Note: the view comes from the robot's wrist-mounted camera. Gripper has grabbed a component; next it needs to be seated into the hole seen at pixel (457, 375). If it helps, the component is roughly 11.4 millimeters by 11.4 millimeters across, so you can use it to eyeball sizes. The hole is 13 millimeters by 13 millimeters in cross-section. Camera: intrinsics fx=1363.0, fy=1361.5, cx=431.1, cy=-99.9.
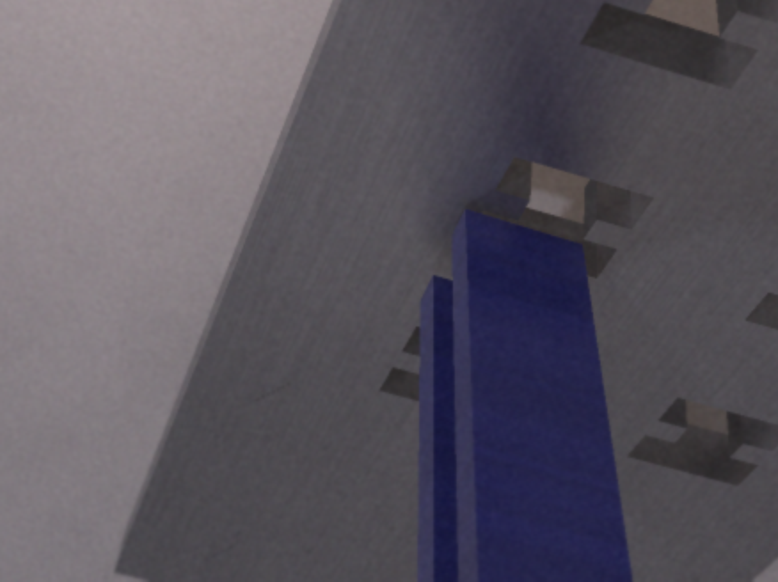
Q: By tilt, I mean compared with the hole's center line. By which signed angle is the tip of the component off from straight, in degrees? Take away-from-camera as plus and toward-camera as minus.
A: +13°
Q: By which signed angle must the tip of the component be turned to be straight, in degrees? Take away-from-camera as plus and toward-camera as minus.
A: -13°
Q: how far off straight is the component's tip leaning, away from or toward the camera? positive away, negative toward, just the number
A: +13°
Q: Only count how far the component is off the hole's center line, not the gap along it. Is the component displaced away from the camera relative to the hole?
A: No
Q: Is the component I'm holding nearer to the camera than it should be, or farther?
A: It's nearer than it should be.
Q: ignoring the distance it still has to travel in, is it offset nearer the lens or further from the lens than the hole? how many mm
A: nearer the lens, 20.7 mm
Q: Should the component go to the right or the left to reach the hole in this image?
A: The left
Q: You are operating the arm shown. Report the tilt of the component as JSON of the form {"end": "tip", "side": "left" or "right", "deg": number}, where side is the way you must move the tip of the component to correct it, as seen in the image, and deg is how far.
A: {"end": "tip", "side": "right", "deg": 5}
